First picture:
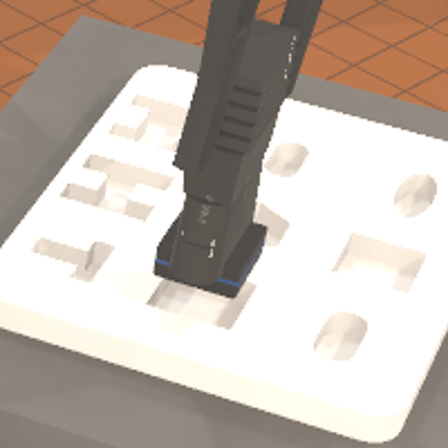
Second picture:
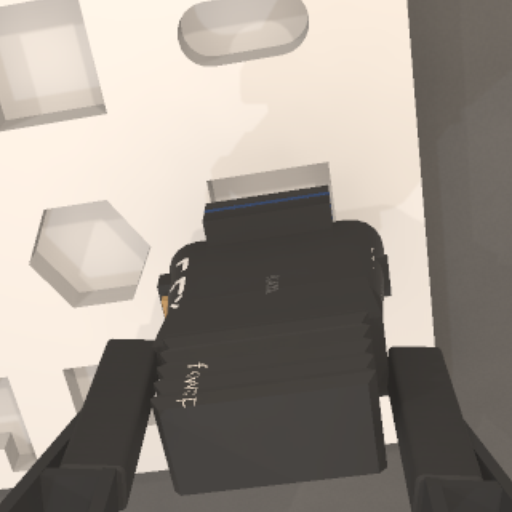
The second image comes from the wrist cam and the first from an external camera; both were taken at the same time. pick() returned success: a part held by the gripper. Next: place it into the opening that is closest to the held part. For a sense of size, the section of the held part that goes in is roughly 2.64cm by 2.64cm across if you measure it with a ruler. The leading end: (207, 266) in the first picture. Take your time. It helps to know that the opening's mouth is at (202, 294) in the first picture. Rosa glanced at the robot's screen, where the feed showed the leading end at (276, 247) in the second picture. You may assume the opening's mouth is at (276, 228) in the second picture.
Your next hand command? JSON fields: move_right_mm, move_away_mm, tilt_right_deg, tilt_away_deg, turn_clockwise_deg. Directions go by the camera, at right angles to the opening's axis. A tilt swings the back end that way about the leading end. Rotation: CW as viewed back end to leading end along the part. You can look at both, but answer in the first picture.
{"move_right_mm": 0.2, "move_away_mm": 0.0, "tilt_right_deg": 0, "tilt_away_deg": 0, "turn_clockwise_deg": 0}

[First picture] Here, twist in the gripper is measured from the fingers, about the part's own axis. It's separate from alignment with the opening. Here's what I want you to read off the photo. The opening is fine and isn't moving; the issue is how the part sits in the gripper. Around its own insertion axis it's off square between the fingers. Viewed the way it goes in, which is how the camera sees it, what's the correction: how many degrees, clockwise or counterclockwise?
10 degrees clockwise

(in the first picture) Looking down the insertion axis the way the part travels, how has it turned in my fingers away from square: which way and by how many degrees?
Counterclockwise, 10 degrees
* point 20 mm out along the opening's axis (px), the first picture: (213, 239)
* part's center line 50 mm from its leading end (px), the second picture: (272, 366)
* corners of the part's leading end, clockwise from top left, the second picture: (209, 203), (325, 185), (339, 290), (230, 305)
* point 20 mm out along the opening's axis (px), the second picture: (275, 266)
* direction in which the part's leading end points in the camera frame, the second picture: [0.04, -0.56, 0.82]
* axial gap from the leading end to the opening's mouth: 10.2 mm
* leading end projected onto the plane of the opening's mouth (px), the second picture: (276, 228)
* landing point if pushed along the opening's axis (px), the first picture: (201, 294)

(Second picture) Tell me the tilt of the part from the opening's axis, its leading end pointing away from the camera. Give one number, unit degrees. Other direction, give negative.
0
